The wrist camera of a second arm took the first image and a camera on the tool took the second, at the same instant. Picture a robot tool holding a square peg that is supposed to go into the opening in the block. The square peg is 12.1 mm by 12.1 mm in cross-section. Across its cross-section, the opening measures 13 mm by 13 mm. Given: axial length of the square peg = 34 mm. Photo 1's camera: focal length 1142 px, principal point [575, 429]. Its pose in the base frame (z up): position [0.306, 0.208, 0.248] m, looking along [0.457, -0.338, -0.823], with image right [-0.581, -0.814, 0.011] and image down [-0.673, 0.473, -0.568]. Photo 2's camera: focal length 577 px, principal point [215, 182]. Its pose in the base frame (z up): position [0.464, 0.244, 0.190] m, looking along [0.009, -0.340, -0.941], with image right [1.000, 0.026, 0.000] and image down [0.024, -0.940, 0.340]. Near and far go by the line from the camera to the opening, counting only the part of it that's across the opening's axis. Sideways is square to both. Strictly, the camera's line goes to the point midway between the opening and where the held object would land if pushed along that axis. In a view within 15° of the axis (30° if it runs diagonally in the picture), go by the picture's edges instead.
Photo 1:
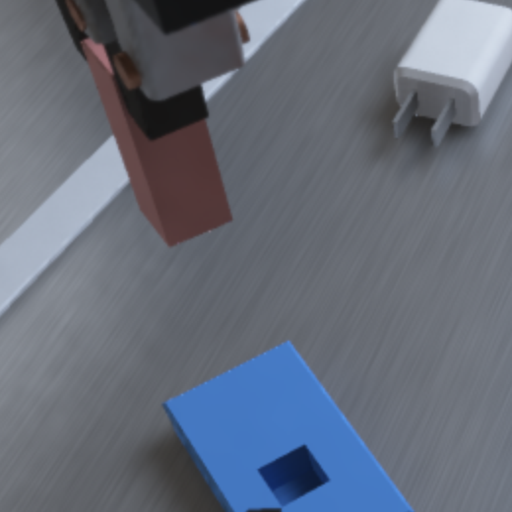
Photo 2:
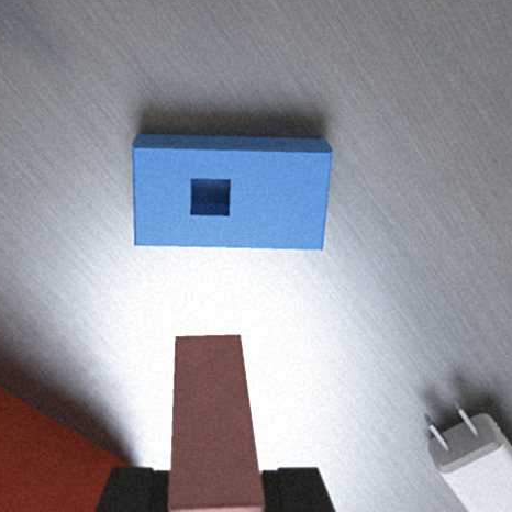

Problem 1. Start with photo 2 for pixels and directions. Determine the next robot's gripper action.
Swing the square peg's back end 3° to the left and 3° toward the viewer, pivoting on its leading end. Shift the square peg 2.3 mm away from the viewer. Then guide it straight in.
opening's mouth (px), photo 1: [293, 475]
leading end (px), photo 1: [186, 216]
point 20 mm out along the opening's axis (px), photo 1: [276, 427]
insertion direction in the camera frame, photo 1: [-0.01, 0.57, 0.82]
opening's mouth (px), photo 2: [210, 197]
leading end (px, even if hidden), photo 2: [207, 359]
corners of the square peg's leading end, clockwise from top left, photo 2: [176, 335], [239, 333], [238, 382], [177, 384]
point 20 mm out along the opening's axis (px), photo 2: [209, 222]
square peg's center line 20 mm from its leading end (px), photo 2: [212, 448]
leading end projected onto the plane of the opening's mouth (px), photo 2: [211, 190]
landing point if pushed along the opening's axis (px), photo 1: [284, 479]
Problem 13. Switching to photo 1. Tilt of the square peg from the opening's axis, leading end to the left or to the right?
left
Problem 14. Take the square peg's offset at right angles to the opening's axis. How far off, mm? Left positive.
2.3 mm
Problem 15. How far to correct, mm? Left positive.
-2.3 mm
